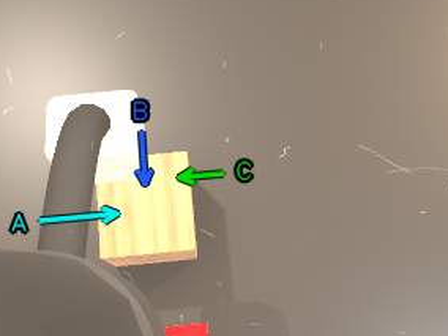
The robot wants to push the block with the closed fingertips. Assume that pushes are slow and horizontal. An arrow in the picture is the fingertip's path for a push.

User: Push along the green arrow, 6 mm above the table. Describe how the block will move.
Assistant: It slides, and turns counterclockwise by about 20° (seen from above).

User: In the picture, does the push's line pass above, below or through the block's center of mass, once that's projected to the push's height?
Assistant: Above it

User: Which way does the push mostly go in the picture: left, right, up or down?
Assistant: left

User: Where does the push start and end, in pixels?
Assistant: From [221, 173] to [179, 177]
